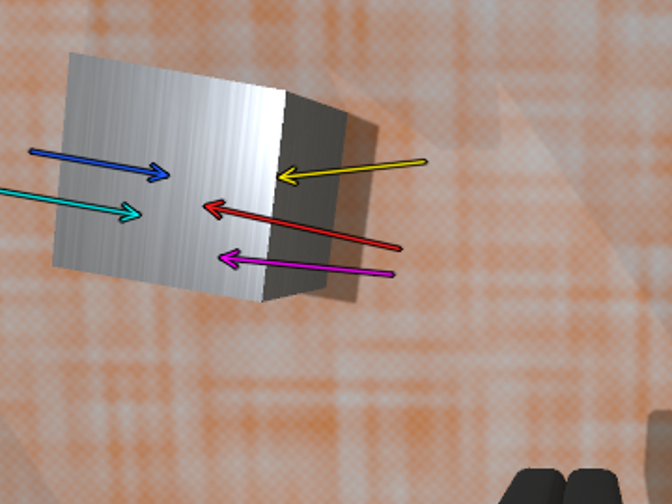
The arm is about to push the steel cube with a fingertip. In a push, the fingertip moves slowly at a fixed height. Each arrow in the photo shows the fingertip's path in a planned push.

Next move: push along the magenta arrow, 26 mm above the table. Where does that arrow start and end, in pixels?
From (392, 274) to (221, 257)

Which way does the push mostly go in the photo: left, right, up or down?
left

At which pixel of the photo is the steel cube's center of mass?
(212, 183)

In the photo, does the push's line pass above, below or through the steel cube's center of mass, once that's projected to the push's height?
Below it

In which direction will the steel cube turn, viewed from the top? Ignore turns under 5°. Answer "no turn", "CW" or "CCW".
CW
